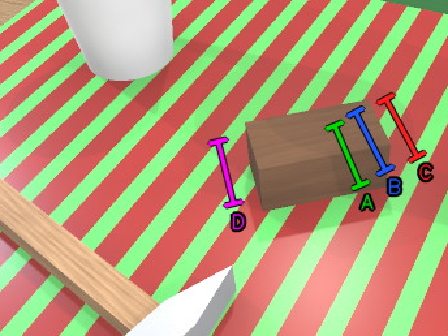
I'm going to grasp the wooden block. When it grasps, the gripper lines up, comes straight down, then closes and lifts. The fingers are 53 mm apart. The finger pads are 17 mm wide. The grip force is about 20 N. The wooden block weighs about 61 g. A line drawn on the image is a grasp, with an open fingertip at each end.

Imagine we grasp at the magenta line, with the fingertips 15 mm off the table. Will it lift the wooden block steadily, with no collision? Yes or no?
No
